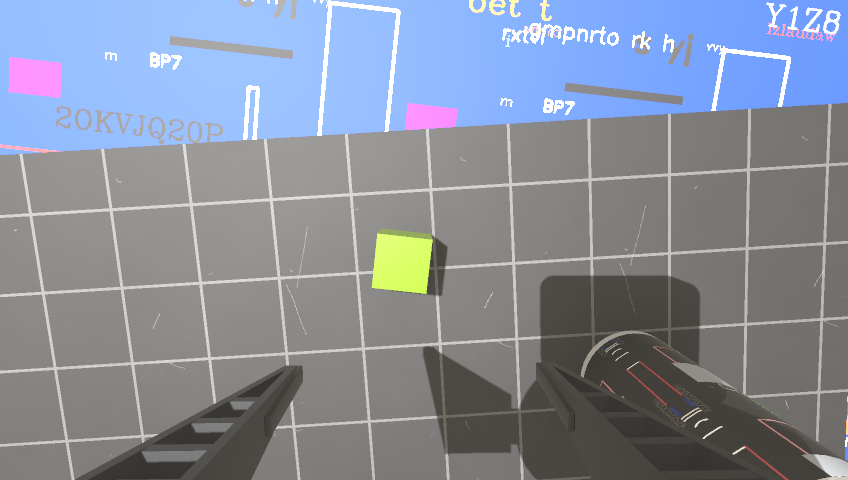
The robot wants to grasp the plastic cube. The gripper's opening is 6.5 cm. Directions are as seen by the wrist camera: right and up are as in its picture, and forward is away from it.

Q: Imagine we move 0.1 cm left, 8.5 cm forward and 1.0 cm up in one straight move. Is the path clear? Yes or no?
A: Yes

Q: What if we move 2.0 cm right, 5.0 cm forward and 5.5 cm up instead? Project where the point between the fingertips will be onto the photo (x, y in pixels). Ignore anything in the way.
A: [472, 193]

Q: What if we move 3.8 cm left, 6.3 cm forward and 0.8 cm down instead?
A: [329, 348]

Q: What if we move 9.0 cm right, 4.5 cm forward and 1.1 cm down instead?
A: [660, 366]

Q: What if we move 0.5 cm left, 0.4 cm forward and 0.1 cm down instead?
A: [401, 371]
